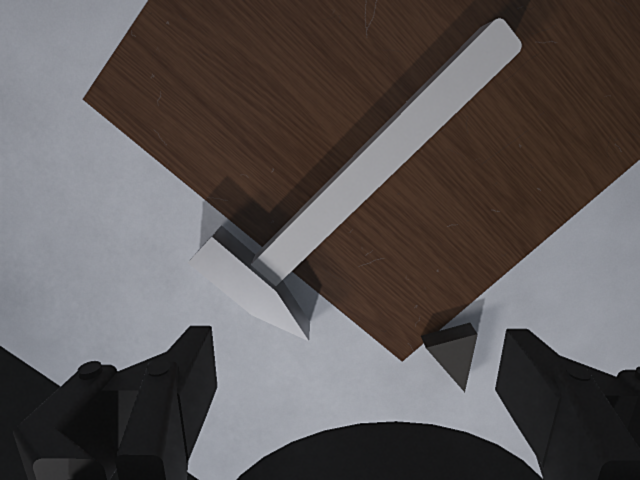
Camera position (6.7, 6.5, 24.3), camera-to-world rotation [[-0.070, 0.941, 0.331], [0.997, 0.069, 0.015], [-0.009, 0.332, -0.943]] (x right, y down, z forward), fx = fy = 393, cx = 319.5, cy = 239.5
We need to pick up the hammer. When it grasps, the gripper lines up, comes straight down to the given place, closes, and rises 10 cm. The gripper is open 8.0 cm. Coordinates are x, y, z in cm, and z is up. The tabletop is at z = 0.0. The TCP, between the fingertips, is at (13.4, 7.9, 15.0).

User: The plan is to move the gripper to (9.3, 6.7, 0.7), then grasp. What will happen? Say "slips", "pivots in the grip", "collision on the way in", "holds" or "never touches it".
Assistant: collision on the way in

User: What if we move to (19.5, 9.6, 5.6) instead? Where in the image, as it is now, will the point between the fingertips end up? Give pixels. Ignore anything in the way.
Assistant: (361, 348)

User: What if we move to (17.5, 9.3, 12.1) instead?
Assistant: (375, 403)

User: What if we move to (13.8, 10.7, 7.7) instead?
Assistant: (403, 271)

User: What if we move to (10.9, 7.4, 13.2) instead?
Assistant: (341, 250)
